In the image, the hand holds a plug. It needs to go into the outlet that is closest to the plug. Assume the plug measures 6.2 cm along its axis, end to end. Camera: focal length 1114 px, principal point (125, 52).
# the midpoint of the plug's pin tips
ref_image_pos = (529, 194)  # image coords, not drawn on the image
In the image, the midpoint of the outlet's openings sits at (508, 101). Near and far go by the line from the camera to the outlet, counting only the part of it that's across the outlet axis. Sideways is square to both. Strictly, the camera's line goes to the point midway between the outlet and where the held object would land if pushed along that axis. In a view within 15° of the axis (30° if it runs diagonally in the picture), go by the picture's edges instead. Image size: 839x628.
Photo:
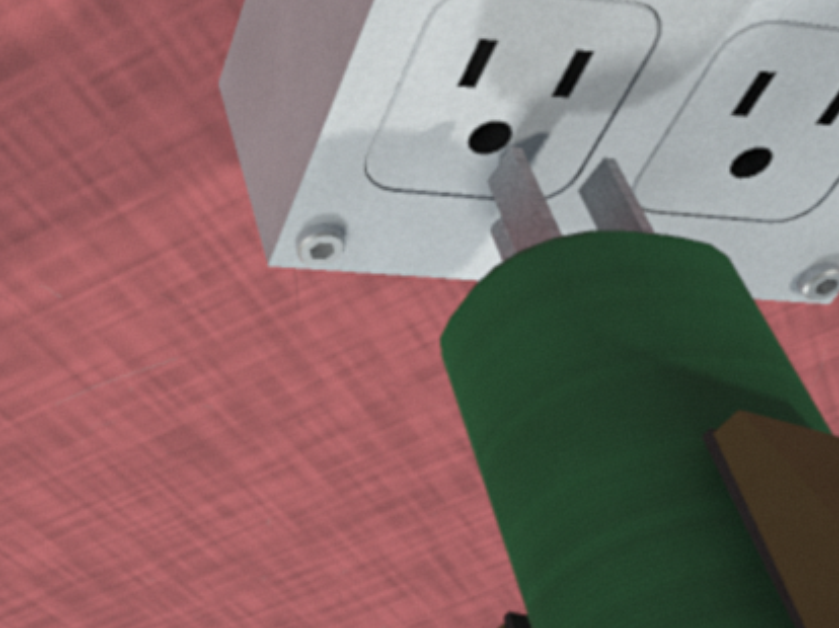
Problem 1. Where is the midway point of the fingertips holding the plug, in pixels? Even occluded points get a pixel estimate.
(671, 546)

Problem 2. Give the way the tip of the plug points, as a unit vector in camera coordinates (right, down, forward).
[-0.09, -0.68, 0.72]

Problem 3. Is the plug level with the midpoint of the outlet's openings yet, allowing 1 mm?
No

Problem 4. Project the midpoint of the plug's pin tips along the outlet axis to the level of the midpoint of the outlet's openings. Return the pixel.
(511, 162)

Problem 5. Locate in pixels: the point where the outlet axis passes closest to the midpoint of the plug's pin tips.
(527, 133)

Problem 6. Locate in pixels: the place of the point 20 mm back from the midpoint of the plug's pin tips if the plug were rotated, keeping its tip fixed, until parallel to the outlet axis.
(600, 320)

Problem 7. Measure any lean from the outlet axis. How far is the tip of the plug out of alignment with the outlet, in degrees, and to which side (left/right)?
4 degrees, right

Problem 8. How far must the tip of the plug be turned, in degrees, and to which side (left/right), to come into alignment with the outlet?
4 degrees, left

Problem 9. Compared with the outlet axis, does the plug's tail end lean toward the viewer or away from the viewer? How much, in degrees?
5° away

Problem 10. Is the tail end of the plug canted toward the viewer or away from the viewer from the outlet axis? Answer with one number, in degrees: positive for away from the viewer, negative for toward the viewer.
5

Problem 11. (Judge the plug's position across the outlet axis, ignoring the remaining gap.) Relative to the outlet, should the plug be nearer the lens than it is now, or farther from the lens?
Nearer

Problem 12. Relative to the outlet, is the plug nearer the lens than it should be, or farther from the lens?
Farther

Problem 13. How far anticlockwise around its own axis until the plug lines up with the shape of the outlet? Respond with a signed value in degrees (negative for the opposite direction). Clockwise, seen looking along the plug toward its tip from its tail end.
2
